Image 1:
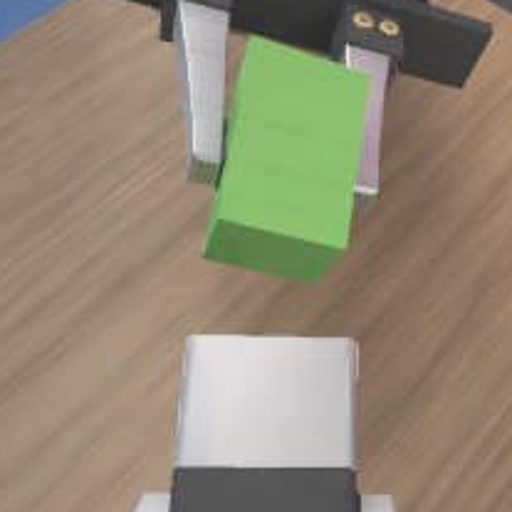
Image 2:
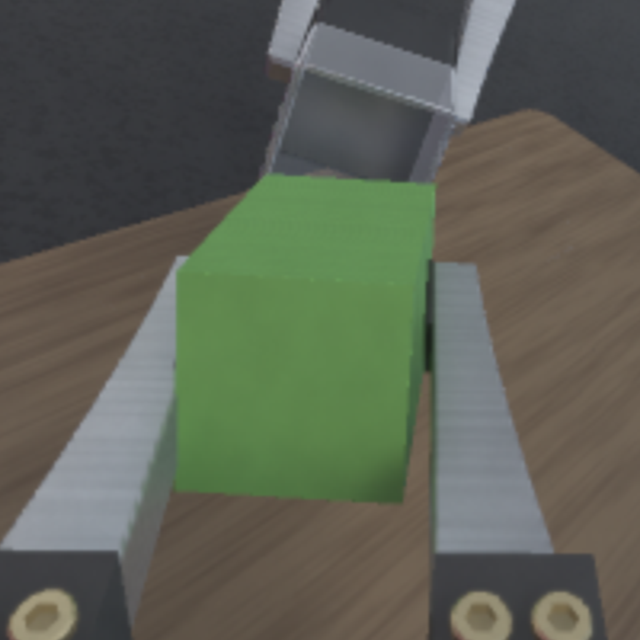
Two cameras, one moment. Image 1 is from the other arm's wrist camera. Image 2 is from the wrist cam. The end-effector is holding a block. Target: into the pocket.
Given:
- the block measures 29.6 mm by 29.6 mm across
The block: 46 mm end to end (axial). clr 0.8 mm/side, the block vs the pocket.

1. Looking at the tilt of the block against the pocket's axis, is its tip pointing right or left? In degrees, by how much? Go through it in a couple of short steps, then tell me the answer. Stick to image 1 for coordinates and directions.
Tip at (270, 254)
30 mm back along its center line: (288, 144)
If it were straight, that would be at (275, 154)
The difference has a component of 12.0 px right
At about 3.95 px/mm, that's 12.0 / 3.95 = 3.0 mm
Its back end leans asin(3.0 / 30) = 6° that way, so its tip points left
=> Left, 6°

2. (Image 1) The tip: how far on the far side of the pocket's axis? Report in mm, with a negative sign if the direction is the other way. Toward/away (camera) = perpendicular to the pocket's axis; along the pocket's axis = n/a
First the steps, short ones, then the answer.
Image 1: tip at (270, 254), pocket at (276, 366)
Image 2: tip at (347, 260), pocket at (352, 161)
Let g be the gap along the axis, d the offset away from image 1's camera, and s the offset to the right in image 1
s ≈ -2.8 mm
In image 1 it looks 27.3 mm out along the axis: 0.93 g - 0.36 d = 27.3
In image 2 it looks 17.3 mm out along the axis: 0.44 g + 0.9 d - 0.03 s = 17.3
Solving: g = 30.9 mm, d = 4.0 mm
=> 4.0

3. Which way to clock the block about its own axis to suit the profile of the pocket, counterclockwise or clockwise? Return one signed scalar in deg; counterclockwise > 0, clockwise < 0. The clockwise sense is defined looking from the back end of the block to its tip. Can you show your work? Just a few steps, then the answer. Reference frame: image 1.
Across its tip, its midline runs from (209, 240) to (328, 268)
Matched to the pocket, that would run from (209, 246) to (330, 262)
So it's rolled about 17° counterclockwise
=> -17

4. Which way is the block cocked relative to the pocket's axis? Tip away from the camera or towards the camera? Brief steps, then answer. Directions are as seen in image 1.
Tip at (270, 254)
30 mm back along its center line: (288, 144)
If it were straight, that would be at (275, 154)
The difference has a component of 13.3 px towards the camera
At about 2.49 px/mm, that's 13.3 / 2.49 = 5.3 mm
Its back end leans asin(5.3 / 30) = 10° that way, so its tip points away from the camera
=> Away
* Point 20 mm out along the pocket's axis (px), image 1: (280, 287)
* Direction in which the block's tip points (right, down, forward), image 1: [-0.12, 0.97, -0.22]
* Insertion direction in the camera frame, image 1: [0.01, 0.93, -0.38]
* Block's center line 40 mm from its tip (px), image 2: (301, 366)
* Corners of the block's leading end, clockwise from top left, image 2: (266, 174), (436, 184), (427, 345), (261, 335)
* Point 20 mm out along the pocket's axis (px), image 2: (343, 208)
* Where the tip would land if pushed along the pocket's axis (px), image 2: (362, 181)
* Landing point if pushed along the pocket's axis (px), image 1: (263, 372)

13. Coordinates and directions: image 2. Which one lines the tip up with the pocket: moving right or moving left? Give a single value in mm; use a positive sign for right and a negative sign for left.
-2.6
